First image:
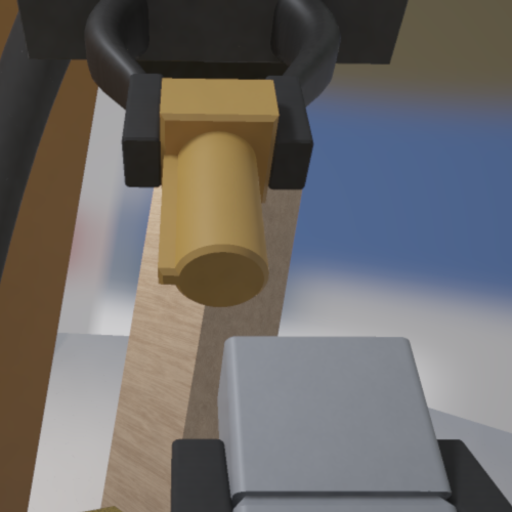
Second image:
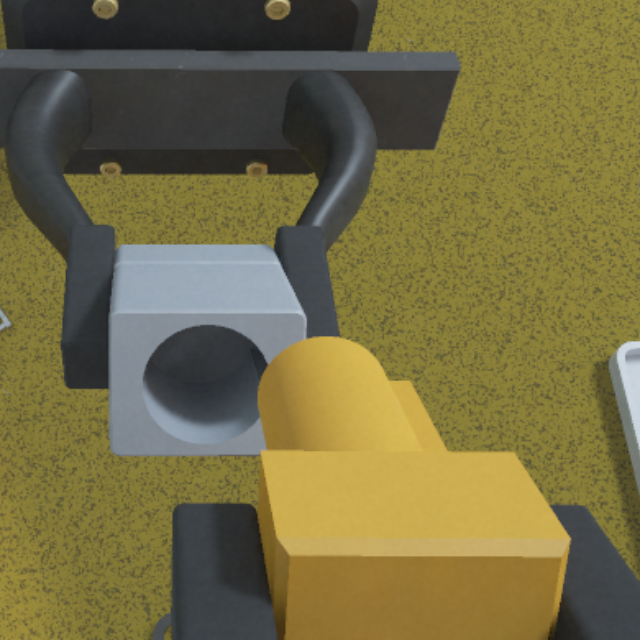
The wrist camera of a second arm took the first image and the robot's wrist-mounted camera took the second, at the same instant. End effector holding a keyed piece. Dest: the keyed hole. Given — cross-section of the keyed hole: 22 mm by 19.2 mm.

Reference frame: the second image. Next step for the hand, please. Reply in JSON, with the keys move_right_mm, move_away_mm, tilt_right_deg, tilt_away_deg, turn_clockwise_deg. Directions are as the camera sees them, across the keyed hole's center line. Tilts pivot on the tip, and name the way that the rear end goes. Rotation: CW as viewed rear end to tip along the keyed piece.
{"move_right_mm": -15.2, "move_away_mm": 1.3, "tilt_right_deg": 2, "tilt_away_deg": -3, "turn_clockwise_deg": 0}
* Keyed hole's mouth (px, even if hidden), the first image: [305, 371]
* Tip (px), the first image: [221, 281]
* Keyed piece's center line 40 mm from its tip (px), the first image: [215, 144]
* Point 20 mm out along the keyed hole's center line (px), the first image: [292, 277]
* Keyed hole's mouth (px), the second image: [206, 385]
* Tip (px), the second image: [321, 392]
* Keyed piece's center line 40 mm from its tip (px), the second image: [391, 599]
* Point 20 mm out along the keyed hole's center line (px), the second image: [216, 449]
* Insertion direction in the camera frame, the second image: [-0.02, -0.25, 0.97]
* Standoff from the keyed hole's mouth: 14.9 mm
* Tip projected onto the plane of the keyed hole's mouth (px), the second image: [303, 350]
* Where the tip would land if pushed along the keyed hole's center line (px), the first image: [225, 354]
